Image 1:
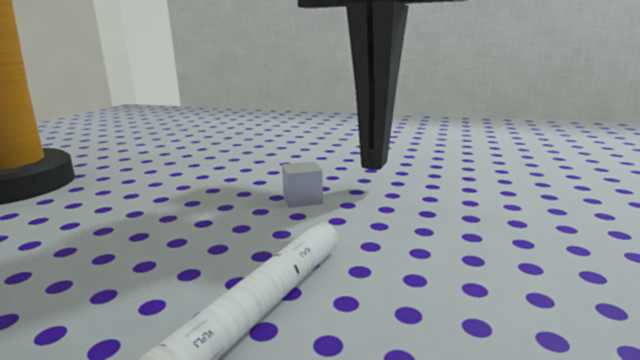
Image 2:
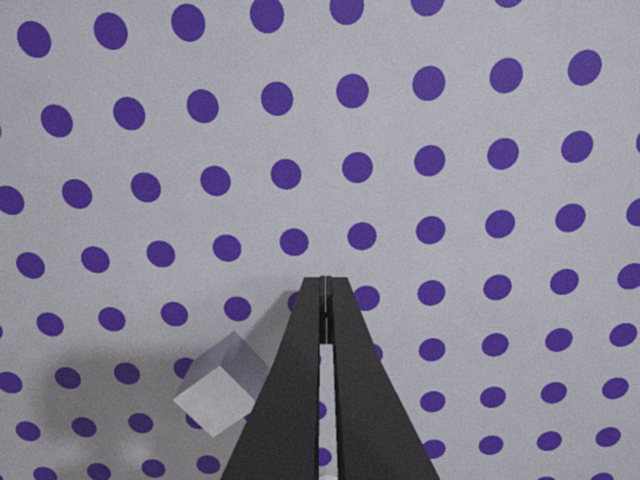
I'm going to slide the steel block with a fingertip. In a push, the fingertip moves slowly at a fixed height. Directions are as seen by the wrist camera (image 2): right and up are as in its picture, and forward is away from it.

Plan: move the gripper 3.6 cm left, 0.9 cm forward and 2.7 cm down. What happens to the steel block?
It slides, and turns counterclockwise by about 20° (seen from above).
